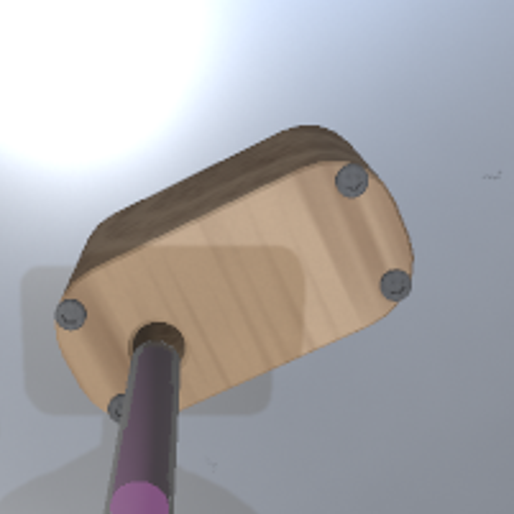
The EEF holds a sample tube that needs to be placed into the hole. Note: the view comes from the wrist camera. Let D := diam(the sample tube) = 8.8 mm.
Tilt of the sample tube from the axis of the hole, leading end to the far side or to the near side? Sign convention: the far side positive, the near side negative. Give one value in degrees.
0.3

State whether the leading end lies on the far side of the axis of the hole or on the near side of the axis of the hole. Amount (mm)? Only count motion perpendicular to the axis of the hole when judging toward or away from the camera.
near side, 0.1 mm
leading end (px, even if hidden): [155, 362]
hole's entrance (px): [158, 348]
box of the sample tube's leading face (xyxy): [133, 341, 178, 383]
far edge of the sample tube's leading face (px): [153, 383]
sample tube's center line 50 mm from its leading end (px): [141, 489]
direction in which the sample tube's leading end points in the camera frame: [0.00, -0.40, 0.92]
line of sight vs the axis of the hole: 19.1°
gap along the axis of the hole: 7.8 mm
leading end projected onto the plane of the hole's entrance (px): [157, 348]
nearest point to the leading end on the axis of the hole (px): [157, 363]
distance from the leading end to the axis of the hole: 0.2 mm
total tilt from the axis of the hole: 0.4°
